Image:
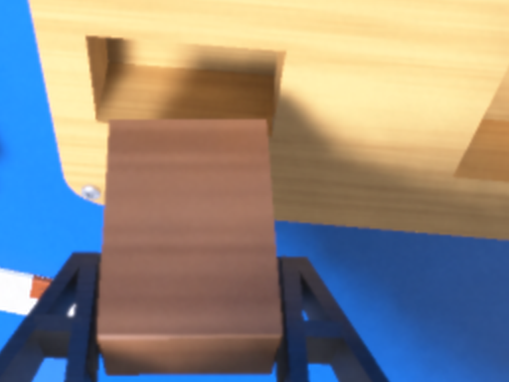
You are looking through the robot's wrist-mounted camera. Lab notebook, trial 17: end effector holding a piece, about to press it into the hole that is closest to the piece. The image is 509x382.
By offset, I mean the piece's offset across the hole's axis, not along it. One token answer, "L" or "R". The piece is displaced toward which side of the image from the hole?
R
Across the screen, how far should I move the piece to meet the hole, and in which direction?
2 mm to the left
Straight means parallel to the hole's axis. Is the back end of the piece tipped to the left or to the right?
right
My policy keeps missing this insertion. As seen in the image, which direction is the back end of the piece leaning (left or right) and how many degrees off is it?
Right, 6 degrees
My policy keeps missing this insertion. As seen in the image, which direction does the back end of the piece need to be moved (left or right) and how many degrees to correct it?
Left, 6 degrees
